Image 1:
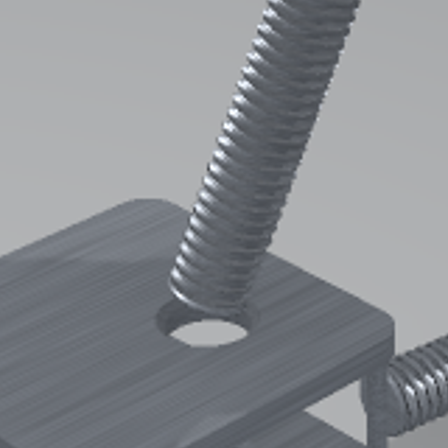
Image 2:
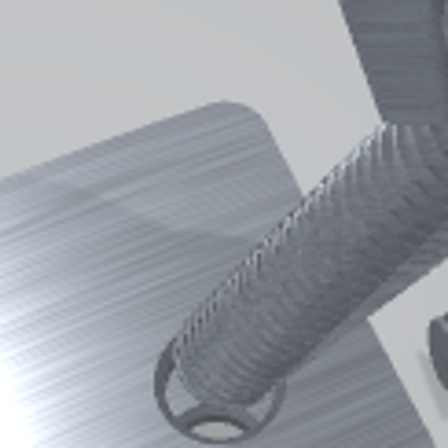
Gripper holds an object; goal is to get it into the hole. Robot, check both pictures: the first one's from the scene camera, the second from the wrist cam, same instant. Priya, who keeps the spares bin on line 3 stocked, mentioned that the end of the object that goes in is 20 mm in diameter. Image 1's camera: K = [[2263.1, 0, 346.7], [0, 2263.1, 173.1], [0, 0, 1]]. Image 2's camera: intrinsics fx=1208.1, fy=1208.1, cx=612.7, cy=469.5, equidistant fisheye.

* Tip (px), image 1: (206, 296)
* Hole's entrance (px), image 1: (207, 317)
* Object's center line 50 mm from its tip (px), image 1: (276, 105)
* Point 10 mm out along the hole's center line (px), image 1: (206, 280)
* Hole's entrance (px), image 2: (219, 381)
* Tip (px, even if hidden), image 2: (222, 360)
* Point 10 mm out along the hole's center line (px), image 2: (221, 359)
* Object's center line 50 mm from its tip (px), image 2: (351, 246)
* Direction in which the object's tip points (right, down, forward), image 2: [-0.63, 0.26, 0.73]
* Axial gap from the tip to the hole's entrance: 4.6 mm
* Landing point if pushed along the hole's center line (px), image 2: (221, 370)
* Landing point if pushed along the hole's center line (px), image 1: (206, 313)
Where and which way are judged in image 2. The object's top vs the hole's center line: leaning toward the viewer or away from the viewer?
Toward
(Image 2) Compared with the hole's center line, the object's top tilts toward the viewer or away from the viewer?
Toward
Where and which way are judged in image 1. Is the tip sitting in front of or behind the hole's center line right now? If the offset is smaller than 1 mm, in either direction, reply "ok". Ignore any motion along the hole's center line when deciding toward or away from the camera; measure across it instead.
Behind
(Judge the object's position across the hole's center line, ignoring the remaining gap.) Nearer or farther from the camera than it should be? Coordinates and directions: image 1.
farther
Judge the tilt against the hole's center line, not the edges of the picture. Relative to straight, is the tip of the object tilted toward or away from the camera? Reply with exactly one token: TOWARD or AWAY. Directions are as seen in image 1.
TOWARD
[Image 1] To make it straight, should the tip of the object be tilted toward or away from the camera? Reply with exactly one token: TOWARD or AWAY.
AWAY
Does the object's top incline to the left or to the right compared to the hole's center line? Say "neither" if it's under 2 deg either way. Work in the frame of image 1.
Right
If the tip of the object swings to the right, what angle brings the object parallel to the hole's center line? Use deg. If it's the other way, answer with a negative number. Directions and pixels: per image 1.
20
